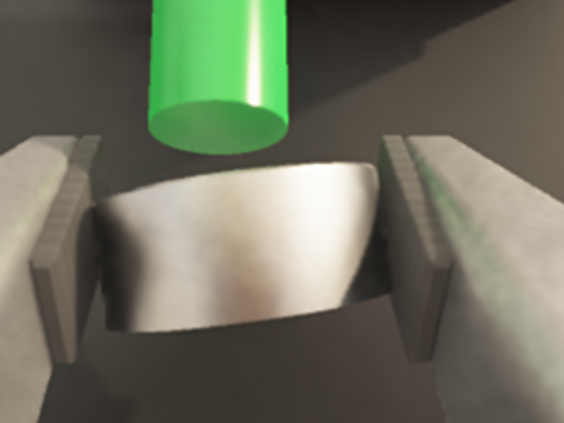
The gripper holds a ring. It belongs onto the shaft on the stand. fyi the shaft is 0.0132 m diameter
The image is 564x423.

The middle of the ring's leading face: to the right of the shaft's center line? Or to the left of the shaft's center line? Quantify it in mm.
1.6 mm right

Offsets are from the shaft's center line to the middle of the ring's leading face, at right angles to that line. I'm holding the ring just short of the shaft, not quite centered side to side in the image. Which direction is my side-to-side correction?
Leftward.

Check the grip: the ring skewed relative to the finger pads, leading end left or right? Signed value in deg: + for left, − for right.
8

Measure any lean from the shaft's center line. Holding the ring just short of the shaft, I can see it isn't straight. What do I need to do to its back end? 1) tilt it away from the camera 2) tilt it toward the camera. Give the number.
2

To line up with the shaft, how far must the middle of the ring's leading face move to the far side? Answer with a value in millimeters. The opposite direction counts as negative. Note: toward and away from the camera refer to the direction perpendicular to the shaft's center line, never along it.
-4.3
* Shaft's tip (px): (218, 129)
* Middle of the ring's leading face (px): (233, 188)
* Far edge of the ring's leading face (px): (229, 201)
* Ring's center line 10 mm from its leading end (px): (247, 288)
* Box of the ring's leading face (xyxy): [91, 161, 375, 209]
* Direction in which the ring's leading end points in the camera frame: [-0.13, -0.99, 0.05]
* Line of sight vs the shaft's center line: 67°
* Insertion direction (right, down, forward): [0.00, -0.97, 0.26]
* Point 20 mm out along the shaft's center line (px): (216, 341)
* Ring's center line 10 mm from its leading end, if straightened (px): (233, 288)
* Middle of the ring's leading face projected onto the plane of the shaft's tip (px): (234, 146)
